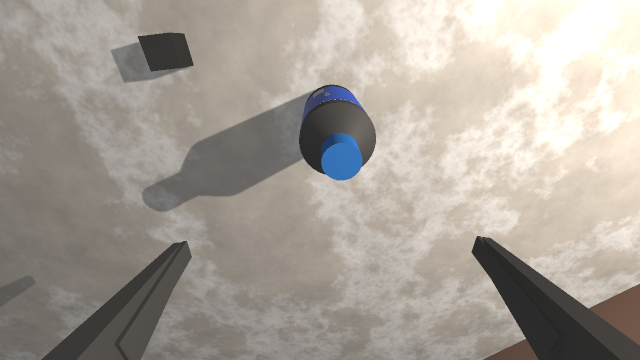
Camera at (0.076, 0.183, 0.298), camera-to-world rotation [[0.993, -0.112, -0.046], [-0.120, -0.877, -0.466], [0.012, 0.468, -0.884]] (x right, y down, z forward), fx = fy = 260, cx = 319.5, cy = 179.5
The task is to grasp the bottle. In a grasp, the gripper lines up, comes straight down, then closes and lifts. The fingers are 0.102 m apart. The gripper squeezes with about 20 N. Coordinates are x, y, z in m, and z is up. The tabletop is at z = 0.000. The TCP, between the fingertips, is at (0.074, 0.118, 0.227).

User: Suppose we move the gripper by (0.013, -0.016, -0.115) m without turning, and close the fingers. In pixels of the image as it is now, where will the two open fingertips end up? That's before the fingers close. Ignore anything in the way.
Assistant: (277, 158) and (408, 156)

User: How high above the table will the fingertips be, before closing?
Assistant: 0.112 m

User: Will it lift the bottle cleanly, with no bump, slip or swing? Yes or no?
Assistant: Yes

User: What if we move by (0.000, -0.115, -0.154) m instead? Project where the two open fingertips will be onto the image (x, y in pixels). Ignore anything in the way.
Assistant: (288, 228) and (381, 226)
